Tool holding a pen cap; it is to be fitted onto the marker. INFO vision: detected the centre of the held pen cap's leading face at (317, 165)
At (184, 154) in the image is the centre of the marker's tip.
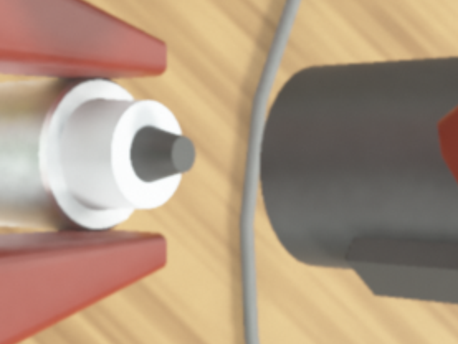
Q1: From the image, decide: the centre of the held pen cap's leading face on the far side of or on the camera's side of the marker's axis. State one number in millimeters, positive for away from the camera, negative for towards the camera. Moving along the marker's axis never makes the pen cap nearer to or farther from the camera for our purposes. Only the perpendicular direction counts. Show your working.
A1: Leading end at (317, 165), marker at (184, 154)
Gap along the axis ≈ 26.3 mm
Pushed straight on, it lands at (131, 163)
Its miss has a component of 52.4 px towards the camera
Scale that way ≈ 5.41 px/mm
Offset = 52.4 / 5.41 = 9.7 mm
So: -9.7
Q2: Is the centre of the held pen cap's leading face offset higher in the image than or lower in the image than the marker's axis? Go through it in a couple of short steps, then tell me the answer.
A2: Leading end at (317, 165), marker at (184, 154)
Gap along the axis ≈ 26.3 mm
Pushed straight on, it lands at (131, 163)
Its miss has a component of 9.8 px down in the image
Scale that way ≈ 8.12 px/mm
Offset = 9.8 / 8.12 = 1.2 mm
So: Lower
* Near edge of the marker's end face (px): (172, 154)
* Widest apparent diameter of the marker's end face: 36 px
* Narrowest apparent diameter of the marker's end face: 23 px
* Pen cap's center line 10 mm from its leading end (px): (405, 166)
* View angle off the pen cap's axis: 57°
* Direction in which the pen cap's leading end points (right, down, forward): [-0.72, 0.02, 0.69]
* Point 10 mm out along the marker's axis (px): (247, 154)
